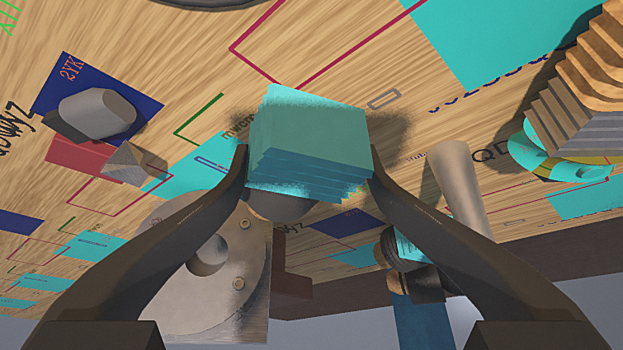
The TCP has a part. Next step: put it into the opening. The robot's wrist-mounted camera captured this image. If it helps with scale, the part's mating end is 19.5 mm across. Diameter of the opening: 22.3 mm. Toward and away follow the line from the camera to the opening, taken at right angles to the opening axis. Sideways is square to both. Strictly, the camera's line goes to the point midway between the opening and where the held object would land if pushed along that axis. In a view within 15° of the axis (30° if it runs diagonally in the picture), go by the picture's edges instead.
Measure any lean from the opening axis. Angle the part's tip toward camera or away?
toward

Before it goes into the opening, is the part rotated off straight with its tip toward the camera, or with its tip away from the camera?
It's rotated with its tip away from the camera.

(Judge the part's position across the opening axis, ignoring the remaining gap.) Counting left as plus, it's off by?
-34.1 mm

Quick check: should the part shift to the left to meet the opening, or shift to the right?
It should shift to the left.

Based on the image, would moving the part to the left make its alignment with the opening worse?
No

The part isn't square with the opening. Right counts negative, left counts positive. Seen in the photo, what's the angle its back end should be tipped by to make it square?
19°
